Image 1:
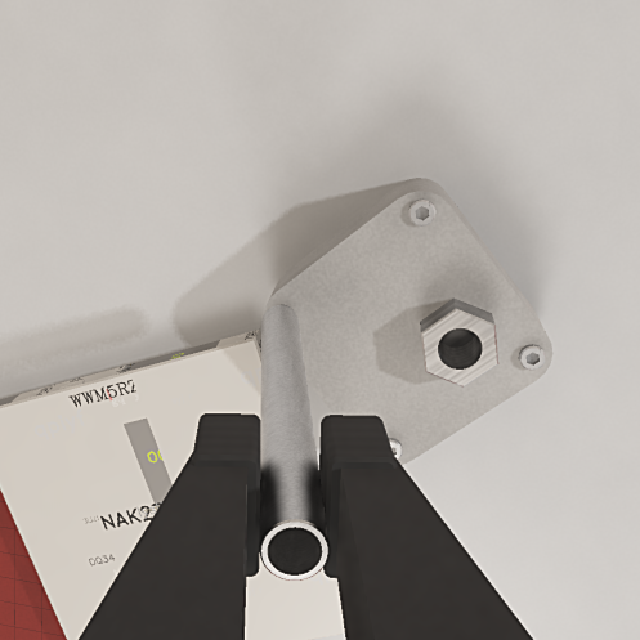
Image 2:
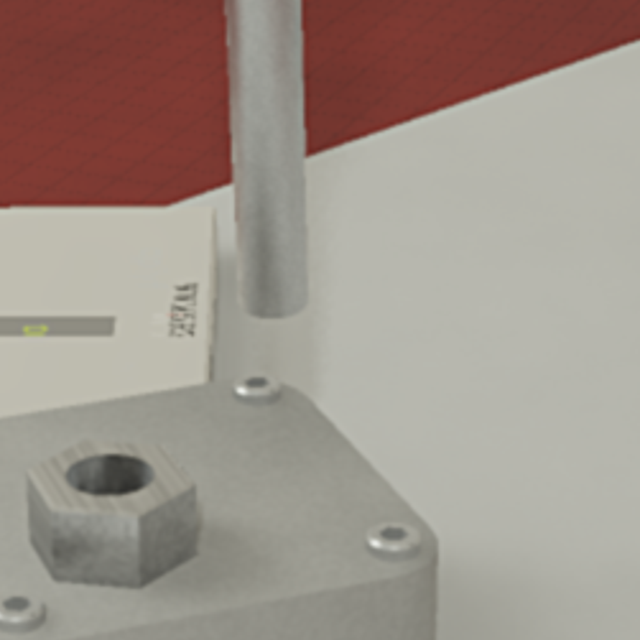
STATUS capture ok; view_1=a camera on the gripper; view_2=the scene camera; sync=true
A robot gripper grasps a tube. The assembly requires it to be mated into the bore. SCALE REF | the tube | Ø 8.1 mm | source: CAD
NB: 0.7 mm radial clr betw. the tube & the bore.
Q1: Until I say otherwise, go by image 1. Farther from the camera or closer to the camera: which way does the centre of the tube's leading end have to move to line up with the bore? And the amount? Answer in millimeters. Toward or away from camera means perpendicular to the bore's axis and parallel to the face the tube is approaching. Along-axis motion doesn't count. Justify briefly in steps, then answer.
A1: Image 1: tip at (280, 323), bore at (459, 349)
Image 2: tip at (273, 300), bore at (109, 474)
Let g be the gap along the axis, d the offset away from image 1's camera, and s the offset to the right in image 1
s ≈ -39.2 mm
In image 1 it looks -13.0 mm out along the axis: 0.32 g + 0.9 d + 0.29 s = -13.0
In image 2 it looks 19.8 mm out along the axis: 0.88 g + 0.2 d - 0.42 s = 19.8
Solving: g = 4.6 mm, d = -3.4 mm
So: 3.4 mm farther
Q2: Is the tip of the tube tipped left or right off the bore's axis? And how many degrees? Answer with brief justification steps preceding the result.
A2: Tip at (280, 323)
50 mm back along its center line: (285, 406)
If it were straight, that would be at (242, 410)
The difference has a component of 42.2 px right
At about 6.03 px/mm, that's 42.2 / 6.03 = 7.0 mm
Its tail end leans asin(7.0 / 50) = 8° that way, so its tip points left
So: 8 deg left
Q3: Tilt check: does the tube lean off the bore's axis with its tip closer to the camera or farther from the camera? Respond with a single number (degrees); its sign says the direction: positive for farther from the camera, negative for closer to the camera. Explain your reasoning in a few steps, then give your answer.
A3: If it were straight, the tube would be seen about 18° from end-on
It's seen about 16° from end-on
Its tail end leans 18 - 16 = 2° closer to the camera, so its tip points farther from the camera
So: +2
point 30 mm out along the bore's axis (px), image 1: (470, 399)
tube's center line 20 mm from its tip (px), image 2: (268, 150)
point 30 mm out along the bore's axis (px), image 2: (101, 210)
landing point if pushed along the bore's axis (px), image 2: (273, 334)
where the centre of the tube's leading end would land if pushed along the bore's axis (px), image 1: (282, 317)
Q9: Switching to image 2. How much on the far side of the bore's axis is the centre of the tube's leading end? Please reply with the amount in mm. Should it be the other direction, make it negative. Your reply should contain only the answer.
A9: +34.8
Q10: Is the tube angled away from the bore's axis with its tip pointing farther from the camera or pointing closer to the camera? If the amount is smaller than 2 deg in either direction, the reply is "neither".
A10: farther
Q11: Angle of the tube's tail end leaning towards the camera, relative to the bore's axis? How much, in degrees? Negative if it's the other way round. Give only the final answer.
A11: +8
